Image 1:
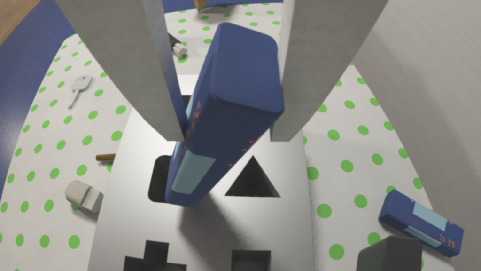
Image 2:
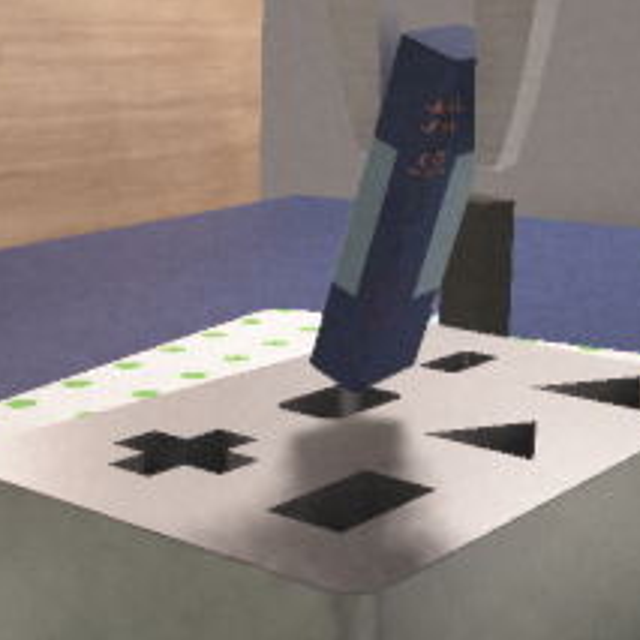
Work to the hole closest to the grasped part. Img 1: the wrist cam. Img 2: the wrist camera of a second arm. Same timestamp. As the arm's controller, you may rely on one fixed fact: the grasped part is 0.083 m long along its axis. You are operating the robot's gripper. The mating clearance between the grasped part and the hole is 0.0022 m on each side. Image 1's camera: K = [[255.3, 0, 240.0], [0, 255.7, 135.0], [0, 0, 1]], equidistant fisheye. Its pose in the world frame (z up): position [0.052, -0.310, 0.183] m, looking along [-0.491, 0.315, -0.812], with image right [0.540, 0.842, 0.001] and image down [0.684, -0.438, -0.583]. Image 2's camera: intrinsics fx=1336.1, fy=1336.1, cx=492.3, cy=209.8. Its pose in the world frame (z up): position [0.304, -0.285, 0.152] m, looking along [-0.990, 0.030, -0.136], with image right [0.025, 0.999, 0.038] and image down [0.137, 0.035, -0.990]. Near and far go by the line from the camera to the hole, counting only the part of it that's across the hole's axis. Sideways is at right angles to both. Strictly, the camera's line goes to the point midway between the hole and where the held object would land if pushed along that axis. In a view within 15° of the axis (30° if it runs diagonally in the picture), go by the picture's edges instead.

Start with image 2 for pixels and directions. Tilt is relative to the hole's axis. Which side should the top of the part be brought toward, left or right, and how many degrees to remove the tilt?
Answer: Left, 13°

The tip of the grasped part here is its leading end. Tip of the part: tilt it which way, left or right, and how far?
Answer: 13° to the right
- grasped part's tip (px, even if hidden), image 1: (183, 181)
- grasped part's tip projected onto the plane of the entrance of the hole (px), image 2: (361, 416)
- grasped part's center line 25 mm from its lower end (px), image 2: (389, 274)
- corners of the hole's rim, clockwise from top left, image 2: (268, 406), (347, 381), (409, 395), (333, 422)
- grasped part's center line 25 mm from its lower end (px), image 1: (193, 162)
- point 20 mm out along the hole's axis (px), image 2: (342, 322)

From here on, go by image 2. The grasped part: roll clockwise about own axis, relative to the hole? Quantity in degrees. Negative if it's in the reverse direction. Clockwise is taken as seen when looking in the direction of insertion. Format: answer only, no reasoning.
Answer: -2

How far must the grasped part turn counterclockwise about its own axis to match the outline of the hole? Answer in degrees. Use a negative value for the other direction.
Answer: -2
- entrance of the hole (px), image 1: (168, 178)
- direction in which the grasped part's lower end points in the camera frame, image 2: [-0.29, 0.87, 0.39]
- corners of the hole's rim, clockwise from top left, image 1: (156, 154), (189, 155), (182, 204), (145, 201)
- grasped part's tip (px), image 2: (362, 363)
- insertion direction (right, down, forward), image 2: [-0.04, 0.99, 0.14]

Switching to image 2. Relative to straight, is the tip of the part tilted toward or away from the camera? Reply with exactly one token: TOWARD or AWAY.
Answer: AWAY

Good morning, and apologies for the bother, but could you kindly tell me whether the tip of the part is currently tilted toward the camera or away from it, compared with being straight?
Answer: Away
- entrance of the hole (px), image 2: (340, 400)
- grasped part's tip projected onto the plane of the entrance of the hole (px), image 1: (188, 191)

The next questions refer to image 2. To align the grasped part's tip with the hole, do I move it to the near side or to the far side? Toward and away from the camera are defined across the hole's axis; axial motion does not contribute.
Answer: far side

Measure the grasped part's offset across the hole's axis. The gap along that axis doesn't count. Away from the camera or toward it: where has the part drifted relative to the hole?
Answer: Toward it
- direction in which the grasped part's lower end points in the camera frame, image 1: [-0.36, 0.46, 0.81]
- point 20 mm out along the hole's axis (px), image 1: (158, 159)

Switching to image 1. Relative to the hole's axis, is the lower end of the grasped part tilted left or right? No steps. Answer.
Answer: left

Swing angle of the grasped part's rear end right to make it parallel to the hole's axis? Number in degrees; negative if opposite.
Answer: -15

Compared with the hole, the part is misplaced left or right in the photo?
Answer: Right

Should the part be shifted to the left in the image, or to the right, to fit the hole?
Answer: It should be shifted to the left.
